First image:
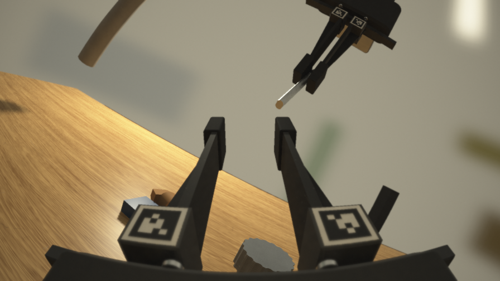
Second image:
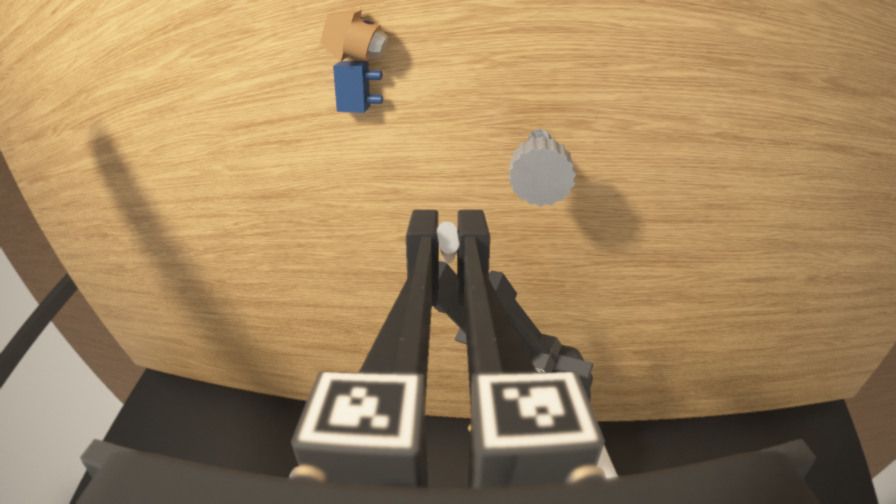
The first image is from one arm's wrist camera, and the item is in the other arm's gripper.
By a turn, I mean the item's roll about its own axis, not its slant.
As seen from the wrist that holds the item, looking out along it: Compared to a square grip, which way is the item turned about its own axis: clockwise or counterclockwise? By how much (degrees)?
counterclockwise, 9 degrees

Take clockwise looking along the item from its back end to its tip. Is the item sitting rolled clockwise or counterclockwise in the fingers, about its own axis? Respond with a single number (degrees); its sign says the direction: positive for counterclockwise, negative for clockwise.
9

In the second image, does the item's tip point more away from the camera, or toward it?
away
